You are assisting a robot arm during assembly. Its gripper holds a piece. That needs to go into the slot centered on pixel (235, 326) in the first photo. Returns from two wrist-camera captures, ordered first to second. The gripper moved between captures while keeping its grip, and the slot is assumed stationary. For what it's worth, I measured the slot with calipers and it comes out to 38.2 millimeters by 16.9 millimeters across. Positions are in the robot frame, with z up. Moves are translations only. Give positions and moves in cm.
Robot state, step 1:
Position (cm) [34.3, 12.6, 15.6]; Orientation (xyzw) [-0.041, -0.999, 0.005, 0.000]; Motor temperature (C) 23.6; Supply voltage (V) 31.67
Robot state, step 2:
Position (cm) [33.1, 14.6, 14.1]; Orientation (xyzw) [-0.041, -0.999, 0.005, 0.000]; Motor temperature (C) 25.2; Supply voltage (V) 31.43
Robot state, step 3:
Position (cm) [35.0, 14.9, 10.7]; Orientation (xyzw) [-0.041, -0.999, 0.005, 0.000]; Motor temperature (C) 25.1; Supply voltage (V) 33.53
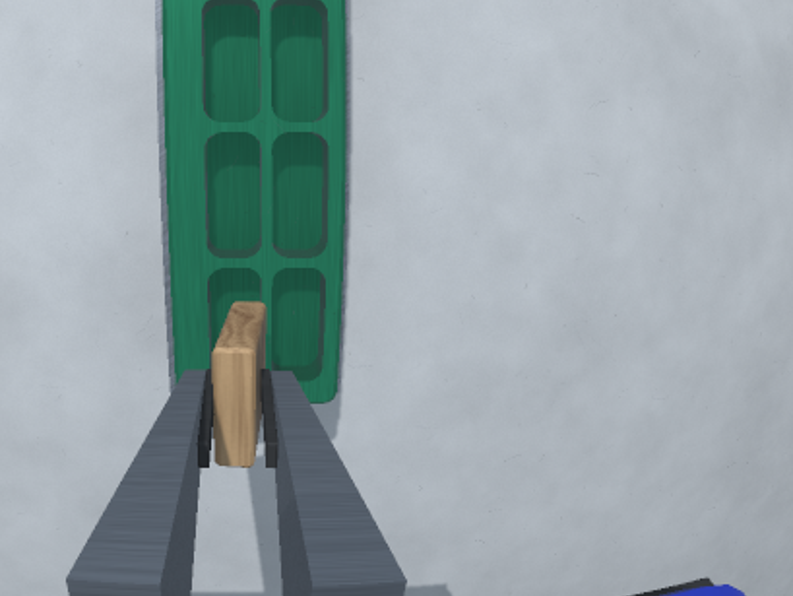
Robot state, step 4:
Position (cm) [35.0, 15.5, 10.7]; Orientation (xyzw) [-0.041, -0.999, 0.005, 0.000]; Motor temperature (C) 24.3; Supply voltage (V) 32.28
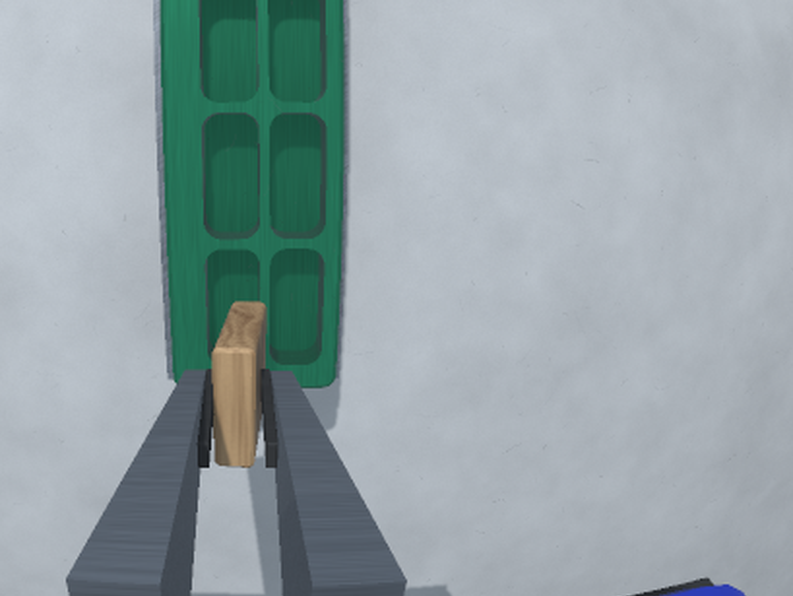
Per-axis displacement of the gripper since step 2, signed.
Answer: [1.9, 0.9, -3.4]

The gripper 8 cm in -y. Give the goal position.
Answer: [35.0, 7.5, 10.7]
